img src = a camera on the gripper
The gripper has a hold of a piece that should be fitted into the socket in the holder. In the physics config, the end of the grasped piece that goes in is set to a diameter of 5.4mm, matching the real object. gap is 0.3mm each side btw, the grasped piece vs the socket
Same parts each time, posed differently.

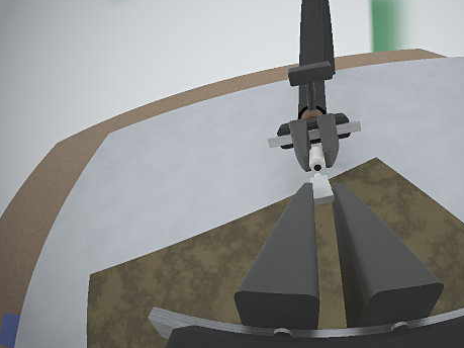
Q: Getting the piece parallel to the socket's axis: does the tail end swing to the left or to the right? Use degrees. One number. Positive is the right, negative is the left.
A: -4
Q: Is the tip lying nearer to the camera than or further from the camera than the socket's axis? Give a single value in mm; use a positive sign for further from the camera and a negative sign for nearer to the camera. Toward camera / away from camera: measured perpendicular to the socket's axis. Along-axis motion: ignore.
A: -1
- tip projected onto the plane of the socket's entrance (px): (316, 166)

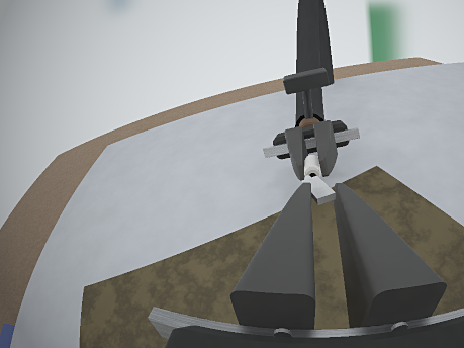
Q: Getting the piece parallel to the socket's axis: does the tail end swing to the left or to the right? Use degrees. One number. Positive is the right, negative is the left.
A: -19
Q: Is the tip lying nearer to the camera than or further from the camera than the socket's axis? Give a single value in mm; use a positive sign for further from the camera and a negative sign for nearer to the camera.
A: -1
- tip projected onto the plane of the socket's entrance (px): (307, 175)

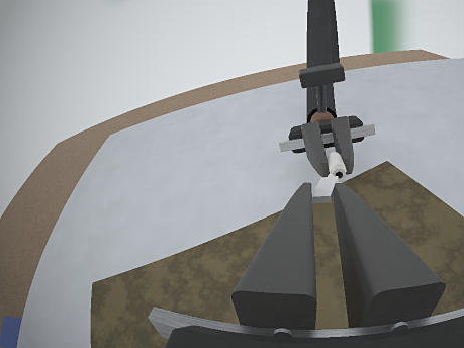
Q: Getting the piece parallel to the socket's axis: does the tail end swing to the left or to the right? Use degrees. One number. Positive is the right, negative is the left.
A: +14
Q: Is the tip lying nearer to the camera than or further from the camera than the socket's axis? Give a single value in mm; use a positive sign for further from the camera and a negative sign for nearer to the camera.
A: -4
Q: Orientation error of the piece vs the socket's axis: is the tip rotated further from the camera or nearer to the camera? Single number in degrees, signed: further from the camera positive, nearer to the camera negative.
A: +5
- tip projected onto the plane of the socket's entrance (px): (330, 172)

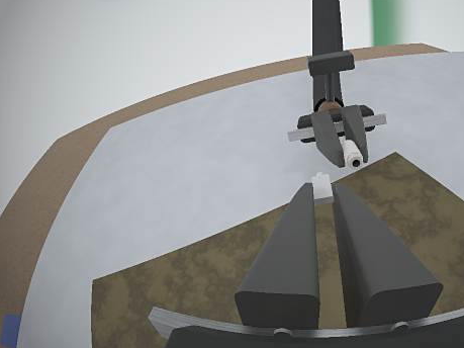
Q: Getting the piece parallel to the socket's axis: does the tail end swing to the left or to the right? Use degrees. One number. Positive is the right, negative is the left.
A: -1
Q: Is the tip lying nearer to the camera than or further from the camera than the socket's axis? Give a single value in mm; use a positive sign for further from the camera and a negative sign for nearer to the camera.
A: 0
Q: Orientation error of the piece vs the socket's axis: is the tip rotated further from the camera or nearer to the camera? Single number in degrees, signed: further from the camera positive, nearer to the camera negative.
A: -1
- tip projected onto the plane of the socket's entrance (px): (320, 174)

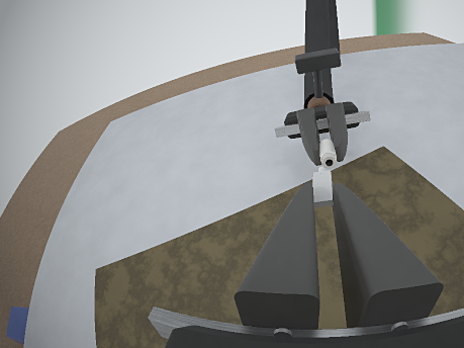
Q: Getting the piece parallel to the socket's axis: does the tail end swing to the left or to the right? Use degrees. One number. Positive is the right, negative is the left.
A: +2
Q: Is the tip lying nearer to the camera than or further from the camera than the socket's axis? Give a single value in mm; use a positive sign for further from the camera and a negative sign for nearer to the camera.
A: -3
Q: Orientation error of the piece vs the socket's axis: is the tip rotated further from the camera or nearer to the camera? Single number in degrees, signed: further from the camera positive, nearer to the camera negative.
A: -8
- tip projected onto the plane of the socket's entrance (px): (321, 160)

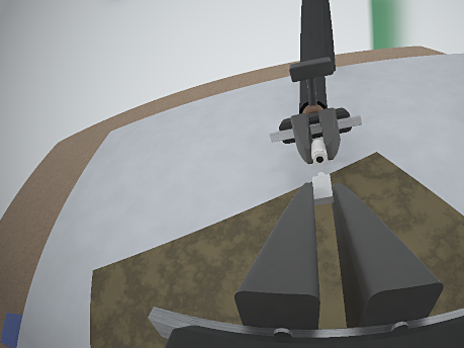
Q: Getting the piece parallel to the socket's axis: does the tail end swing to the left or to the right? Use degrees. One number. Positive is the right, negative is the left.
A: +1
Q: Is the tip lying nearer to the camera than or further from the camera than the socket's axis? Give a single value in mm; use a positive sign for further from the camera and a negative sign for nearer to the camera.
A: +3
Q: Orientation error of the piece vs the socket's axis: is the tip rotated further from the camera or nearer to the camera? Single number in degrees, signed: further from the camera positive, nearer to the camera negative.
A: -2
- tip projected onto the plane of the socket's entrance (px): (319, 162)

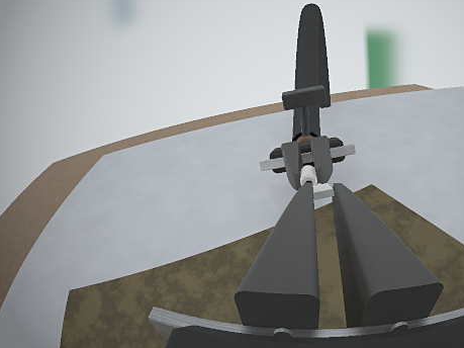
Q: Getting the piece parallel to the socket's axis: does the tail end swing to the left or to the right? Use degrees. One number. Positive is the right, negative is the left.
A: -2
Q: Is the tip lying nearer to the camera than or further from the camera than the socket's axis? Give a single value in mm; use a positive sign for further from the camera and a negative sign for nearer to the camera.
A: +2
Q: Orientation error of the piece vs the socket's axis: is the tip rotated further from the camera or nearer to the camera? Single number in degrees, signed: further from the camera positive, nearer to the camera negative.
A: +10
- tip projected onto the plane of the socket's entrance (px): (319, 185)

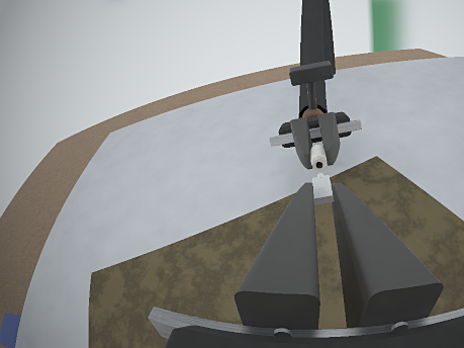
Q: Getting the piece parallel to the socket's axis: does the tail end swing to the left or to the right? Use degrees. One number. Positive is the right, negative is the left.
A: 0
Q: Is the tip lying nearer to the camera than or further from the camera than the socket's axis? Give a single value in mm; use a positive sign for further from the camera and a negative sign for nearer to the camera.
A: 0
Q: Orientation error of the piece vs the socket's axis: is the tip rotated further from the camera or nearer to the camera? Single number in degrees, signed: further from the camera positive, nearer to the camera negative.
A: 0
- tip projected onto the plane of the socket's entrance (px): (319, 165)
